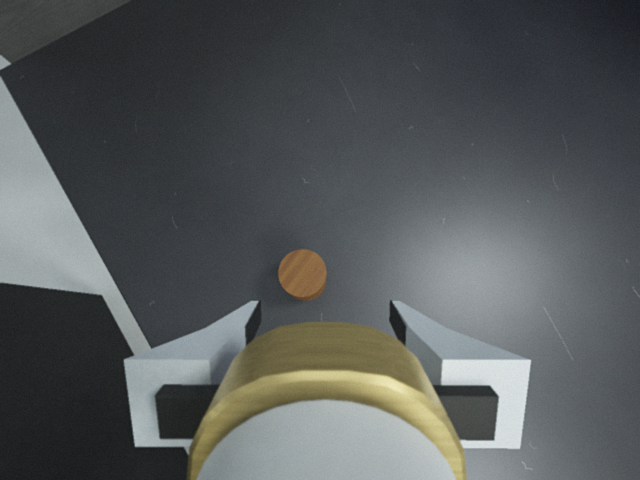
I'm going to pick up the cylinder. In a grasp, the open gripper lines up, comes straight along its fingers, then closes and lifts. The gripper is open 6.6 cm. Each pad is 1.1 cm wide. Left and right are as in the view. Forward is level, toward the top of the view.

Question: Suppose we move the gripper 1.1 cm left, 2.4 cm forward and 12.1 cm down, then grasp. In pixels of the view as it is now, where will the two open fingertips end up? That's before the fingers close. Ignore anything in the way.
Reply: (276, 287) and (350, 287)

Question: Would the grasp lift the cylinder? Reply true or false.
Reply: true
